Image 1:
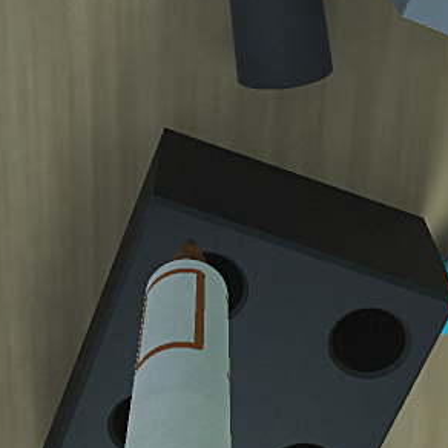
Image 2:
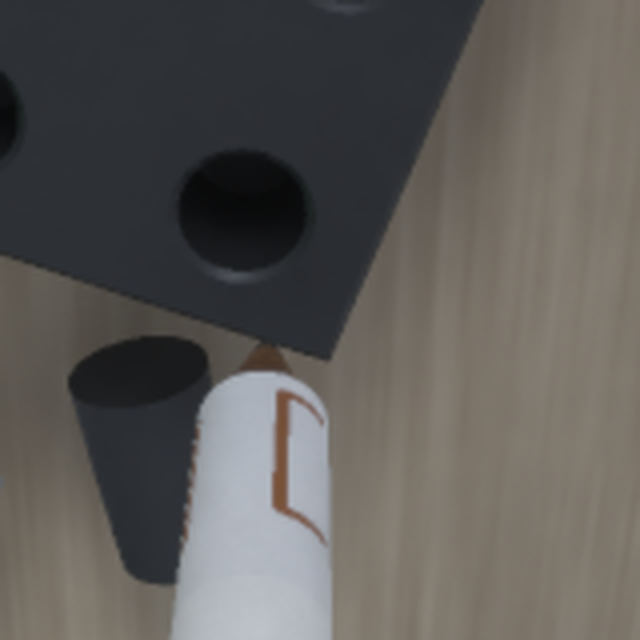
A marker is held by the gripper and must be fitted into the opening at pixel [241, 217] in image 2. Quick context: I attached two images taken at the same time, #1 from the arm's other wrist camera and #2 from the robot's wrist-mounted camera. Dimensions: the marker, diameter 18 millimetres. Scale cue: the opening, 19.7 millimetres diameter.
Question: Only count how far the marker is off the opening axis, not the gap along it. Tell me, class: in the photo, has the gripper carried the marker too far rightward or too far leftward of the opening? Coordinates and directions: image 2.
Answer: It has carried it too far rightward.
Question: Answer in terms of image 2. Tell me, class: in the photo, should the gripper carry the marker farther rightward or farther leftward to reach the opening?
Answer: It should carry it farther leftward.
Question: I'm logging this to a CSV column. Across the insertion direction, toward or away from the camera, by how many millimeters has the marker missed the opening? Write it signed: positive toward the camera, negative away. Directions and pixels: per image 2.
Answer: -17.4
